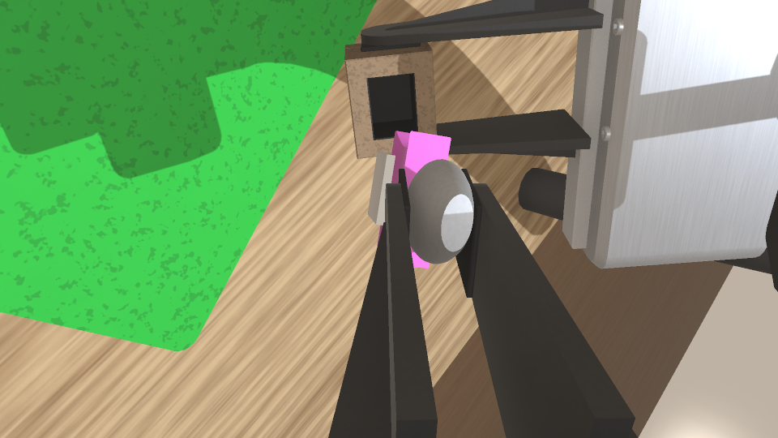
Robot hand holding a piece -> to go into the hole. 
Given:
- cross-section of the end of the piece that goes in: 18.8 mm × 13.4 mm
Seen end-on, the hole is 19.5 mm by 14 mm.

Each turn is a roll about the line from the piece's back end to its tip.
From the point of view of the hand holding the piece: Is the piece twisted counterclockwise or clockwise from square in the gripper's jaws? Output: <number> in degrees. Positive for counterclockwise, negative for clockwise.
-9
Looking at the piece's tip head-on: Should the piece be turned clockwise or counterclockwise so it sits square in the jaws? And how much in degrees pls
9 deg clockwise
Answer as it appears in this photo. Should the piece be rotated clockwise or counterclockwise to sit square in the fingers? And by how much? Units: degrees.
9 deg counterclockwise
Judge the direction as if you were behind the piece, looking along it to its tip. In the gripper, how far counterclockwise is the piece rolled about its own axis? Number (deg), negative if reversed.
-9
